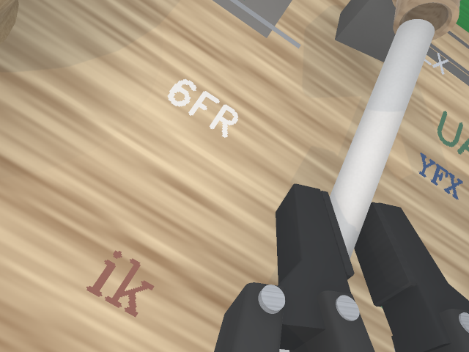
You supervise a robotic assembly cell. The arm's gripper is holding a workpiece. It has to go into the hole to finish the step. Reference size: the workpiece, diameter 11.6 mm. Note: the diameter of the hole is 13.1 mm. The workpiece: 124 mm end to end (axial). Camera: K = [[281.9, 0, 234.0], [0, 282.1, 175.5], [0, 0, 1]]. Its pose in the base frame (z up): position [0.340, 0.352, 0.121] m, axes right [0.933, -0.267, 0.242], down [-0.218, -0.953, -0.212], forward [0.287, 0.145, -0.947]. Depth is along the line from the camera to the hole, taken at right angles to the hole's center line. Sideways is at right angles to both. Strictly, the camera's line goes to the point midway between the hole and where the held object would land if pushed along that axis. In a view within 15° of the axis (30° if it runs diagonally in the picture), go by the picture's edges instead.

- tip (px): [415, 32]
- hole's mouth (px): [424, 22]
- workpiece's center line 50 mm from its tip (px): [366, 157]
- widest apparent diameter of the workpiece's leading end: 38 px
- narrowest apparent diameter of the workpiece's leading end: 26 px
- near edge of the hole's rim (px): [426, 5]
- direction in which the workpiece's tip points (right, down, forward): [0.43, -0.88, 0.18]
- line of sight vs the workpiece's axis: 45°
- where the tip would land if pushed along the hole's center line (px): [415, 30]
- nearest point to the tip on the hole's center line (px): [424, 25]
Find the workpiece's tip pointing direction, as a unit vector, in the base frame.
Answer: [0.64, 0.76, 0.12]
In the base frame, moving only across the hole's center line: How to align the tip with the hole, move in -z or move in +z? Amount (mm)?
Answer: +z, 3.7 mm
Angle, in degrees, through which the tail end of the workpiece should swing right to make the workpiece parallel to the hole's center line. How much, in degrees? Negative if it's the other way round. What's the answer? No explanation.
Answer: 11
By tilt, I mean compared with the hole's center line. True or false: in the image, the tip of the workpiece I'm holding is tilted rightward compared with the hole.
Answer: True
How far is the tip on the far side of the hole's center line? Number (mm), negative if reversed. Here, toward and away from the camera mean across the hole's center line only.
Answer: 2.8
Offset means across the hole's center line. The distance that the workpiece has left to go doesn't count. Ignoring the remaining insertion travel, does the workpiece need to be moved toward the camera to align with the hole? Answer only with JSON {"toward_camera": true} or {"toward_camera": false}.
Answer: {"toward_camera": true}
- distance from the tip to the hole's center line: 3.7 mm
